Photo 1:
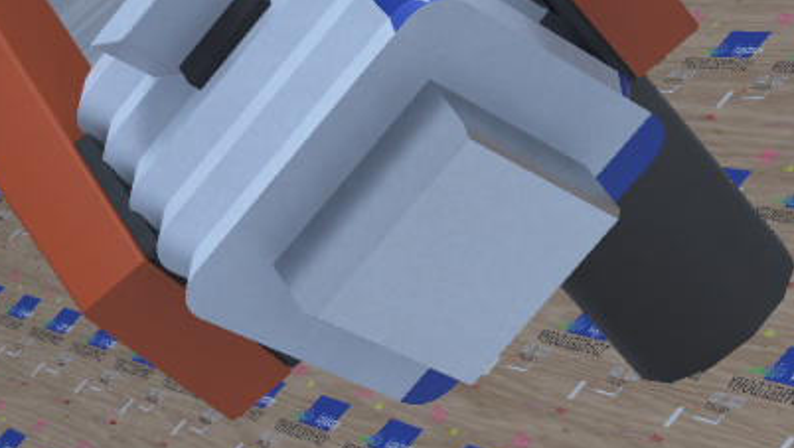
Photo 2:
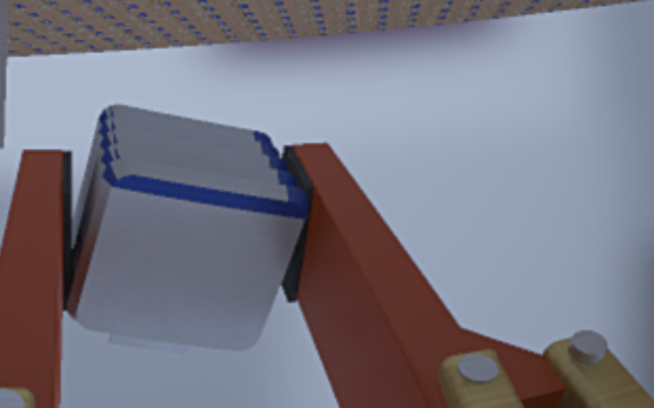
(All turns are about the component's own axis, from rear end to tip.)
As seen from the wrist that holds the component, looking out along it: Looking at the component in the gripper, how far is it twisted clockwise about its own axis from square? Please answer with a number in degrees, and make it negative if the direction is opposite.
13

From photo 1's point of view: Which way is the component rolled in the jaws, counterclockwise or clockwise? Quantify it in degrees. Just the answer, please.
13° counterclockwise

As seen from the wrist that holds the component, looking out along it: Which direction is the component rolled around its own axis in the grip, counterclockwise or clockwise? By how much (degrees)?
13° clockwise
